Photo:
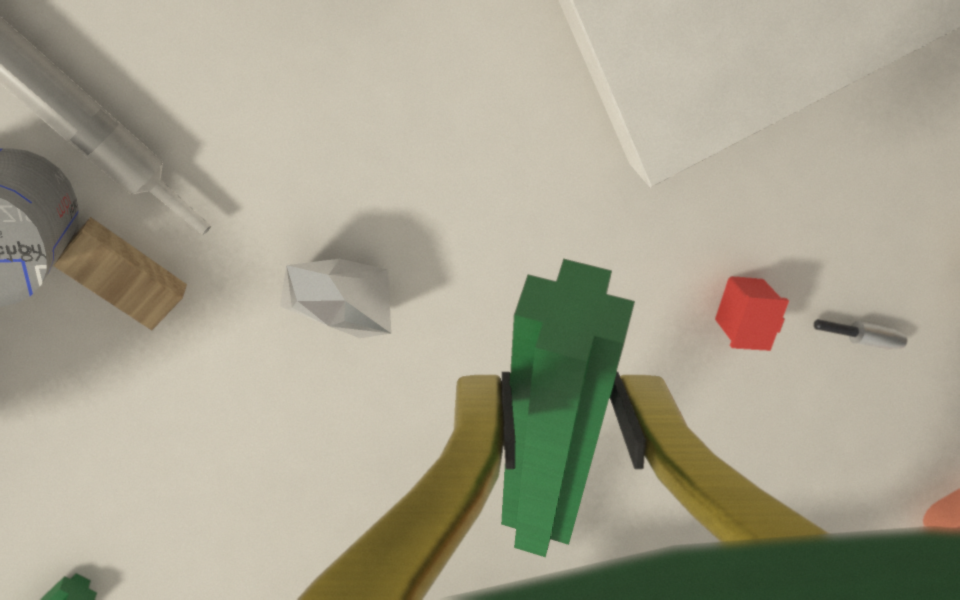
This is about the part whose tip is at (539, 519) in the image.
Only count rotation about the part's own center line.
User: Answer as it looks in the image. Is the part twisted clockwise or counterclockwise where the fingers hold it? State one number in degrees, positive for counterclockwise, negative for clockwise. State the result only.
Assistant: -17

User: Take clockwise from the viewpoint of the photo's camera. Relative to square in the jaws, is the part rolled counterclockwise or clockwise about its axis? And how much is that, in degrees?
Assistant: Clockwise, 17 degrees

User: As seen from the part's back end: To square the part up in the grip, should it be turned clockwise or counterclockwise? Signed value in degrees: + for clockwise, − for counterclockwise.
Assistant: -17

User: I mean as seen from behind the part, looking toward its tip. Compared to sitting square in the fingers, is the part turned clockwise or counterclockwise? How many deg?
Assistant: Clockwise, 17 degrees
